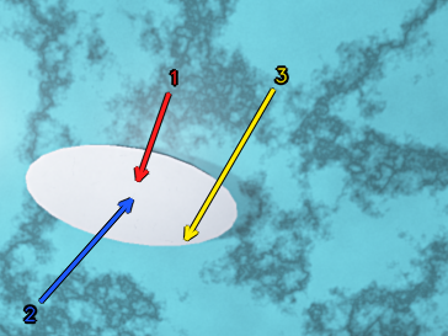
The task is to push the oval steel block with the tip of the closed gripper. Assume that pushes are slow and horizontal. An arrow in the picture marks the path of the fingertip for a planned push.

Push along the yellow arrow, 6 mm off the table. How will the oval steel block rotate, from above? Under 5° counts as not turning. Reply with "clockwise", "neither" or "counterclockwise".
clockwise
